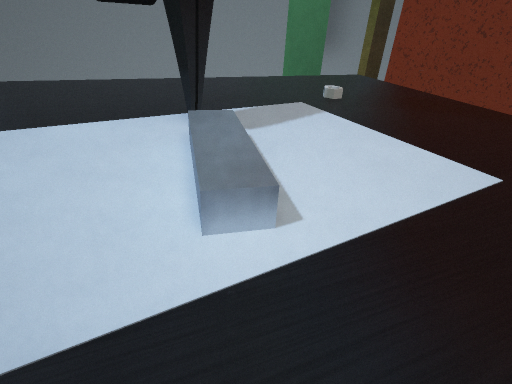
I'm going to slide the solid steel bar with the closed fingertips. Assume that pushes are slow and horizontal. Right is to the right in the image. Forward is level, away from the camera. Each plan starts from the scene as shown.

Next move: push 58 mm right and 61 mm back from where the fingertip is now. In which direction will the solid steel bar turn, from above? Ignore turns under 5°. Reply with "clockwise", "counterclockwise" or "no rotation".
clockwise

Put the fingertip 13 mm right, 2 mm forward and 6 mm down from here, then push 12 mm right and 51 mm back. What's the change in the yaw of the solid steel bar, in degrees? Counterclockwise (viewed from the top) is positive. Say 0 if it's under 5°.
0

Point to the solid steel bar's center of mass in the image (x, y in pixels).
(221, 156)

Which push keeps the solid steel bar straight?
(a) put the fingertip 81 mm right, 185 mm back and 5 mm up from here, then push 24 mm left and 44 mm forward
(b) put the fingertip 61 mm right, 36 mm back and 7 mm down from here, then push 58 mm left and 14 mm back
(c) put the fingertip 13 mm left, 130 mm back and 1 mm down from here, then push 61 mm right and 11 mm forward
(a)

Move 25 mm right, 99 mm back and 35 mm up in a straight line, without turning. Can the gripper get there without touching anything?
No.

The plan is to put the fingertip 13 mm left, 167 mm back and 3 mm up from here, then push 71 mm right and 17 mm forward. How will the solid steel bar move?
It slides, and turns counterclockwise by about 25° (seen from above).
